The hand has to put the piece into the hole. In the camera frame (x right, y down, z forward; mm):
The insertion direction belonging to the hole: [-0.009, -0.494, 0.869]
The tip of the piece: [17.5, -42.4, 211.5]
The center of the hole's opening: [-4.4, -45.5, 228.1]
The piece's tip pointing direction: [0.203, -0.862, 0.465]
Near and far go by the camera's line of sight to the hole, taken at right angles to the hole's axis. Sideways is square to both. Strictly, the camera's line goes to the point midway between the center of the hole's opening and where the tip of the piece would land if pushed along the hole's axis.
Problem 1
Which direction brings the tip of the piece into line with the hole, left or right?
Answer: left

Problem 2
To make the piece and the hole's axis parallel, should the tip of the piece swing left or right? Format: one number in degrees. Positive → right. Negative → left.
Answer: -16

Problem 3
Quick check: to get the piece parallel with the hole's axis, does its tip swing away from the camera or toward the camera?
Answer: away

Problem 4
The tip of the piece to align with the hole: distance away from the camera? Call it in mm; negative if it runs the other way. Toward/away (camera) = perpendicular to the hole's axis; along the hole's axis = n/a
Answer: 2.9
